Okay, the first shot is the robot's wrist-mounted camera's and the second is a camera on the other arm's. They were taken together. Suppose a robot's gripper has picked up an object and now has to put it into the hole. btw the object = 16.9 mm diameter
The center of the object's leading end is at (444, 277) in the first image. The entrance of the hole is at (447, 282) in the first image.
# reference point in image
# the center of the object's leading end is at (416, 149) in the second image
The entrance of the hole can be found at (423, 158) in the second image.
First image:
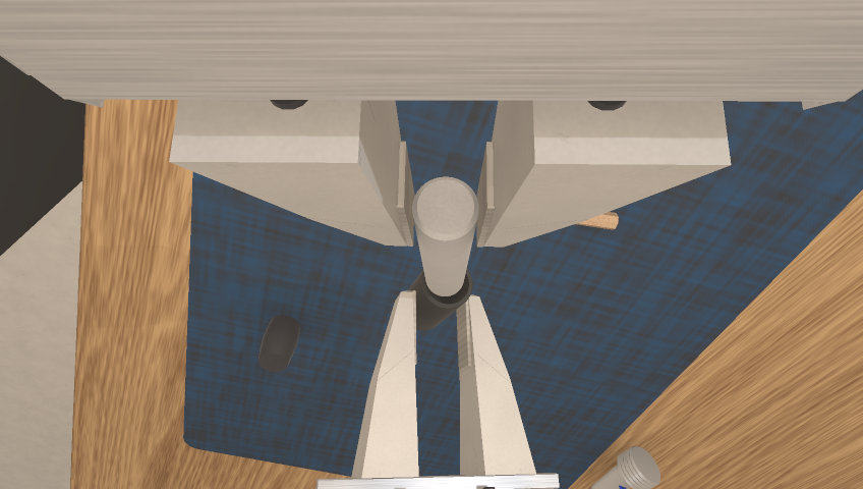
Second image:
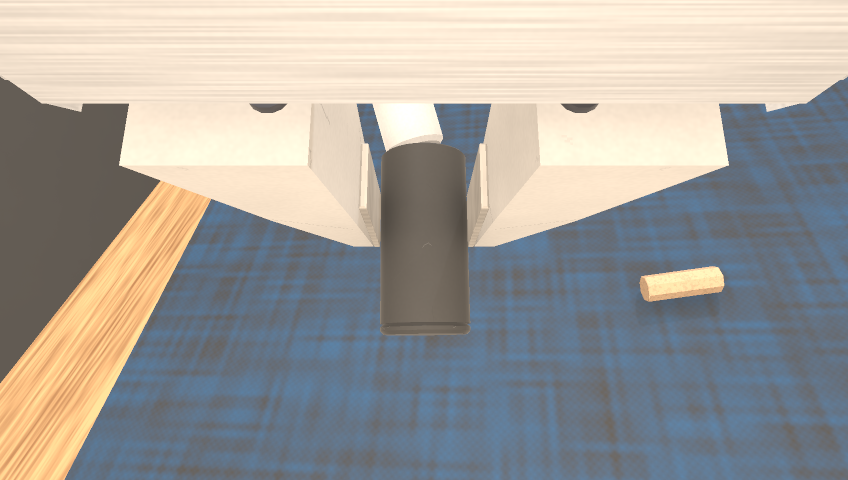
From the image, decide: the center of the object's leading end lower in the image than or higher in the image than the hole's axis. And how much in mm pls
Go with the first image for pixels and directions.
1 mm higher
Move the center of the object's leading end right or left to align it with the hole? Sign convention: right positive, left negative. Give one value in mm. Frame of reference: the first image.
2
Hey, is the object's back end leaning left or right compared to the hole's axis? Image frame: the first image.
Left
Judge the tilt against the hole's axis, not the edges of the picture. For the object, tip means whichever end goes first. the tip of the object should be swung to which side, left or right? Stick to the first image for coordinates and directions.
left
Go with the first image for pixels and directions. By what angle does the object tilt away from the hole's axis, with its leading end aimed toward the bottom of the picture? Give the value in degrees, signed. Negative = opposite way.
-7
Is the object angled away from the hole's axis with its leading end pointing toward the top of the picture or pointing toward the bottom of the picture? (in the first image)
Up
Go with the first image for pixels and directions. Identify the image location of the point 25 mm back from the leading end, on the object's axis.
(444, 266)
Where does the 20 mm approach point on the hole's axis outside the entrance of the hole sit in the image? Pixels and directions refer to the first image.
(460, 268)
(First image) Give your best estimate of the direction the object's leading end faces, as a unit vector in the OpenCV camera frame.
[0.02, 0.24, 0.97]
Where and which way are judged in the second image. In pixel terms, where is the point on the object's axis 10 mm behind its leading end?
(406, 117)
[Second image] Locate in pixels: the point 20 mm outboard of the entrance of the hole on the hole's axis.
(422, 94)
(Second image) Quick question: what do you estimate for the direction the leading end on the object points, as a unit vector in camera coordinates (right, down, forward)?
[0.28, 0.96, -0.07]
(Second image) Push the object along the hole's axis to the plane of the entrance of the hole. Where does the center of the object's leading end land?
(416, 159)
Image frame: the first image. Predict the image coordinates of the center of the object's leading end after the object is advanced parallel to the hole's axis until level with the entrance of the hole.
(443, 279)
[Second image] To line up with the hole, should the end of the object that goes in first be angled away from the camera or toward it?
toward
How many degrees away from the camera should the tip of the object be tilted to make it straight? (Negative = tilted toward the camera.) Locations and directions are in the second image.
-7°
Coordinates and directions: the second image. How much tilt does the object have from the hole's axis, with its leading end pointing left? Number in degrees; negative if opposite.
-15
